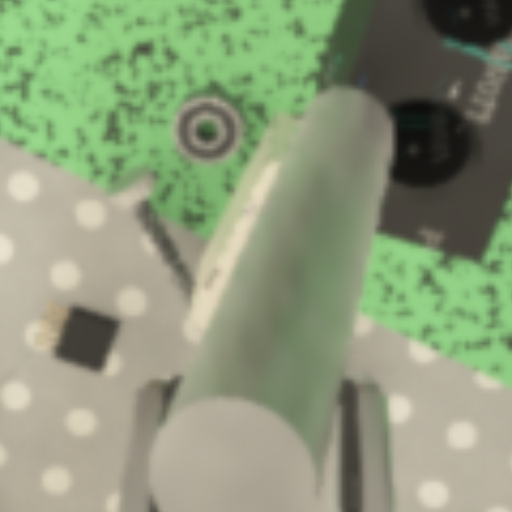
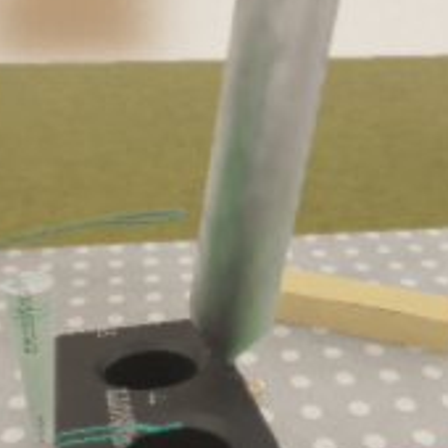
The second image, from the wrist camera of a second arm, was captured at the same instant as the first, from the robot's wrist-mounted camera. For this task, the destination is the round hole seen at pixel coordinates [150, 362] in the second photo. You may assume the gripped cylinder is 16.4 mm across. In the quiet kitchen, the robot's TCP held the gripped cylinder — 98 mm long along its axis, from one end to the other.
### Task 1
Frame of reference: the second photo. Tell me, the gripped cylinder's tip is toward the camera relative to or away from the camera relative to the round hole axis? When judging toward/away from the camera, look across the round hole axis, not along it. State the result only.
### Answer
toward

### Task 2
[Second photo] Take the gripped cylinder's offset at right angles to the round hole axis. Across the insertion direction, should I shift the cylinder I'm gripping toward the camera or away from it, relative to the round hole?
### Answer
I should shift it away from the camera.

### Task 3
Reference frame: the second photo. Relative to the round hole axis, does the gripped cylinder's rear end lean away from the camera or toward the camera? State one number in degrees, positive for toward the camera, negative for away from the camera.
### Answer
+9

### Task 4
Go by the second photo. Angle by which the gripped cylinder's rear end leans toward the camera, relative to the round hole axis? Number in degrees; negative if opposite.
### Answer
+9

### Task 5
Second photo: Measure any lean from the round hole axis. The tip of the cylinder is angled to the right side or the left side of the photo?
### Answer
It is angled to the left side.

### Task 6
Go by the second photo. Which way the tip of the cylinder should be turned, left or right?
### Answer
It should be turned to the right.
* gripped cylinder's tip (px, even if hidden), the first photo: (352, 114)
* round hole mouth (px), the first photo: (420, 151)
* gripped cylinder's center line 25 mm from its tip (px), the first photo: (334, 170)
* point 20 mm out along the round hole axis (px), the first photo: (423, 223)
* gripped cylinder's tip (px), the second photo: (222, 358)
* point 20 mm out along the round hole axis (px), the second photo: (143, 266)
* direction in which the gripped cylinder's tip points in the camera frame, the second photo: [-0.14, 0.91, 0.39]
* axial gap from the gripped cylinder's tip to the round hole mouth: 1 mm
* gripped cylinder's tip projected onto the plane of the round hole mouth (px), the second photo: (222, 361)
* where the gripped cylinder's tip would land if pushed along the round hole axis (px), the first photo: (352, 112)
